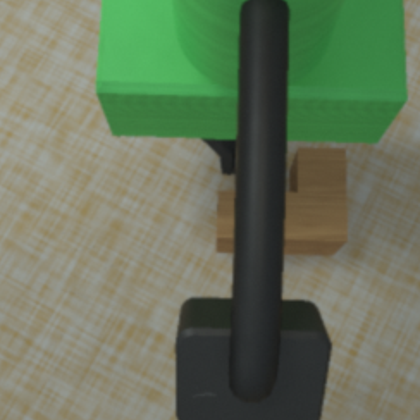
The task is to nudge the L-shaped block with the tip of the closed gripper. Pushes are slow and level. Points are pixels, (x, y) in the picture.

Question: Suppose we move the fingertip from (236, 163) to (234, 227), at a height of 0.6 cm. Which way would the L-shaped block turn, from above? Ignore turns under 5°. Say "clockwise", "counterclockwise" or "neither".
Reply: counterclockwise
